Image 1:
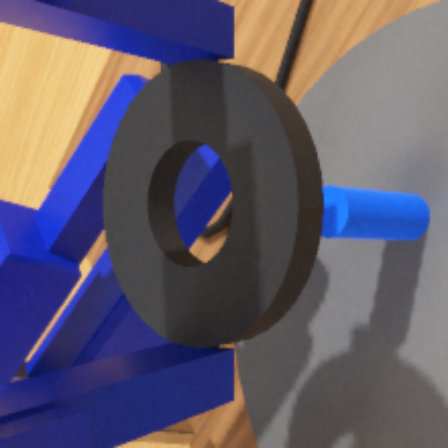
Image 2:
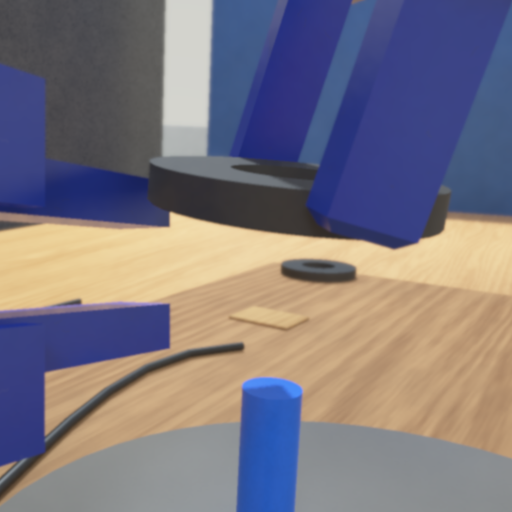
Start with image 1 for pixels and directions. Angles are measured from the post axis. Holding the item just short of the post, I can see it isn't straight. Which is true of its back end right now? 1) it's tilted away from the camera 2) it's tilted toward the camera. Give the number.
2
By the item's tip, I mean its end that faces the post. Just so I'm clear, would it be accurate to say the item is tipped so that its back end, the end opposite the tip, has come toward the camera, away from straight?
Yes
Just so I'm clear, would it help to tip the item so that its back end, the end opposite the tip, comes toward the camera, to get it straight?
No
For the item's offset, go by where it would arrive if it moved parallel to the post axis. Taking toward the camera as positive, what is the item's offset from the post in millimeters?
1.4 mm
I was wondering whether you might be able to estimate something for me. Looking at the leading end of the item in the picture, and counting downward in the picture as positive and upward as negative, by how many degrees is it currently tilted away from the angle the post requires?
-3°
